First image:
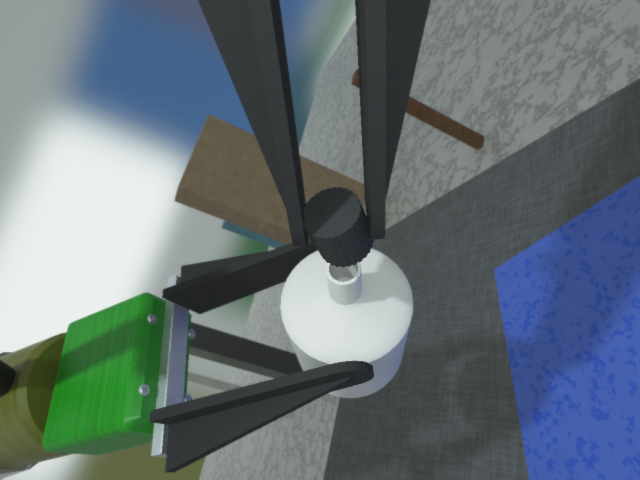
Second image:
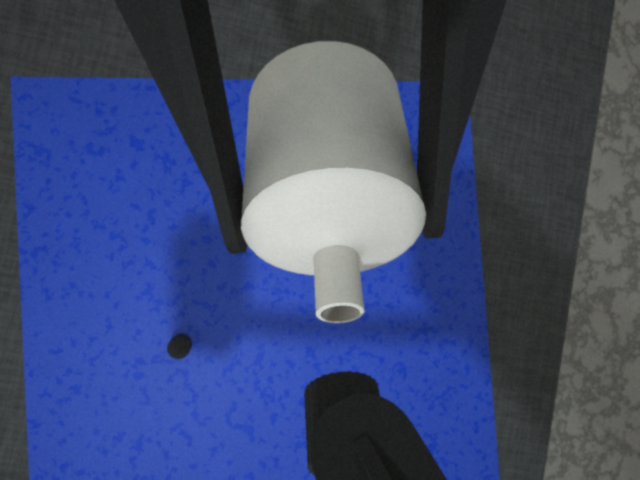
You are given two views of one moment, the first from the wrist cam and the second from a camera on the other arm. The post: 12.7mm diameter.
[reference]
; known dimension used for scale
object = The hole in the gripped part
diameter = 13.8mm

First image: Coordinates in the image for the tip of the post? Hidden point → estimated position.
(343, 268)

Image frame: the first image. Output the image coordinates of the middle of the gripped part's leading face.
(346, 242)

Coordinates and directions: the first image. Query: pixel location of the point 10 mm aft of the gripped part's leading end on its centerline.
(337, 225)

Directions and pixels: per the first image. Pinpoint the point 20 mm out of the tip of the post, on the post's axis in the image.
(340, 238)

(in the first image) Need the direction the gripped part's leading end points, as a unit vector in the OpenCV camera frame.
[0.32, 0.52, 0.79]

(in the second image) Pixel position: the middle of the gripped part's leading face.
(341, 390)

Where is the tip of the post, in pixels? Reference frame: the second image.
(340, 313)

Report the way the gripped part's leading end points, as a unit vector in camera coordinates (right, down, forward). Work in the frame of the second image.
[-0.07, -0.69, 0.72]

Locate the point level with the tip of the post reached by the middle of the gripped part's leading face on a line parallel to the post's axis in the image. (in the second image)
(335, 316)

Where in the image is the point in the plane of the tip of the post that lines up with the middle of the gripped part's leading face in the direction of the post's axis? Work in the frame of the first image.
(348, 271)

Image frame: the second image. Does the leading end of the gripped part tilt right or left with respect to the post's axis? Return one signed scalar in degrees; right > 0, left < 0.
-2

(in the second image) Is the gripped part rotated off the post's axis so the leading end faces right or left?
Left

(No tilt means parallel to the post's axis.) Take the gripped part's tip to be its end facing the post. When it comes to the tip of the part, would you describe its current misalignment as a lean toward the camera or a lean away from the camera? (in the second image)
Away

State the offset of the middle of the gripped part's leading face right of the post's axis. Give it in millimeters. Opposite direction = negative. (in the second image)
-1.2

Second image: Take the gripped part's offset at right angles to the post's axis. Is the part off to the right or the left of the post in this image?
The left

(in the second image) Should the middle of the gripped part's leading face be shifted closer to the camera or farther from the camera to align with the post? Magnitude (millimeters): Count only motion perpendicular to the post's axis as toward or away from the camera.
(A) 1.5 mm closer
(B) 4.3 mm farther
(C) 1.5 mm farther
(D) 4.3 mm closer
A

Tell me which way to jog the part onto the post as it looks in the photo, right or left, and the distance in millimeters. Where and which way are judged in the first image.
Left, 1.6 millimeters

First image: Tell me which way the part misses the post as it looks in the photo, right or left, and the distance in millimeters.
Right, 1.6 millimeters
